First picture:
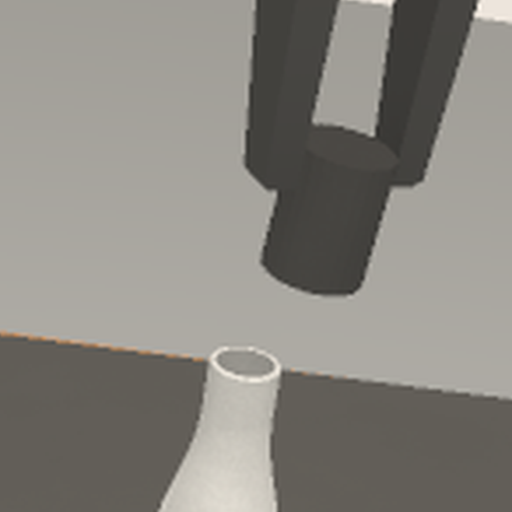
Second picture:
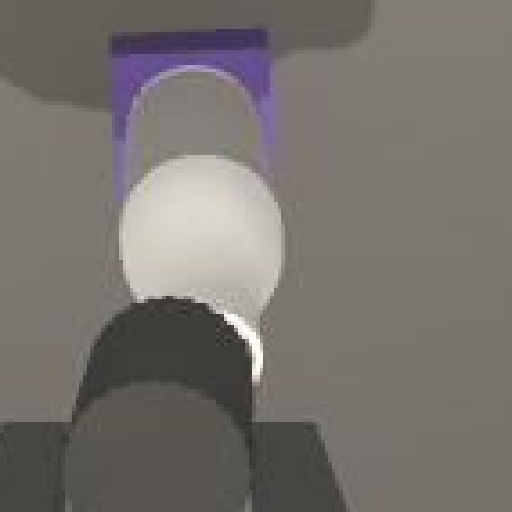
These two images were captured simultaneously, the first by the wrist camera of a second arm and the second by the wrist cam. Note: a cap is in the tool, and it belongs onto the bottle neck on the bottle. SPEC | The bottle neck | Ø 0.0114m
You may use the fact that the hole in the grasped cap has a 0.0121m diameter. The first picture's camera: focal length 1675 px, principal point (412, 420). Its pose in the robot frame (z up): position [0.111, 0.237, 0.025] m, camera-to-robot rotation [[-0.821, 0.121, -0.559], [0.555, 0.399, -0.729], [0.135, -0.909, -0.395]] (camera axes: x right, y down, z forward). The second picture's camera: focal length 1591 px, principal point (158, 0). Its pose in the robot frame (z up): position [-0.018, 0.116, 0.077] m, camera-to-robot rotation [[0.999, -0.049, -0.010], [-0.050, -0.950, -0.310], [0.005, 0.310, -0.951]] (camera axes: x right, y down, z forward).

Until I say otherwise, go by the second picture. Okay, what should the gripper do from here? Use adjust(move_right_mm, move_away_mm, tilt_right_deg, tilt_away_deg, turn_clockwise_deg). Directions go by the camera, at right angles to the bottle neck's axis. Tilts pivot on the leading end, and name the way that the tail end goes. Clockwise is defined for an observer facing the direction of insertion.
adjust(4.1, 7.5, 4, 3, 0)
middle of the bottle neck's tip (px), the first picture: (245, 362)
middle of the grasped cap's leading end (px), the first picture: (311, 271)
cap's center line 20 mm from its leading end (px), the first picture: (345, 150)
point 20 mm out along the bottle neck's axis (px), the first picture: (265, 247)
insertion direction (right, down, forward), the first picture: [-0.19, 0.86, 0.47]
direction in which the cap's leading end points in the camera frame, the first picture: [-0.28, 0.84, 0.47]
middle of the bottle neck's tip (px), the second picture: (210, 359)
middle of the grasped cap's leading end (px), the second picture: (170, 375)
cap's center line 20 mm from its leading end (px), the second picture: (156, 468)
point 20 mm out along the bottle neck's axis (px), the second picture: (217, 449)
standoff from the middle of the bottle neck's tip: 19.3 mm
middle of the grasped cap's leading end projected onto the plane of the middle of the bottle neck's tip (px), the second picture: (169, 296)
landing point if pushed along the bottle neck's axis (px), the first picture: (291, 382)
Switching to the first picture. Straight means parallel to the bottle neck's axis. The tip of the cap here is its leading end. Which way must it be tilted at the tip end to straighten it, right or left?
right
